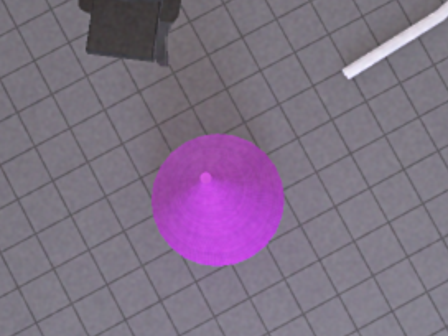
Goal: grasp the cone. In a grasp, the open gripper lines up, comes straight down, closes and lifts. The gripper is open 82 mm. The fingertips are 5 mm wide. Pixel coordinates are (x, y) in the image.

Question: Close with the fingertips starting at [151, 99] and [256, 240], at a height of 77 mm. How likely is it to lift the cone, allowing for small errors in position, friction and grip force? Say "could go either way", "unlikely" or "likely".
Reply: could go either way
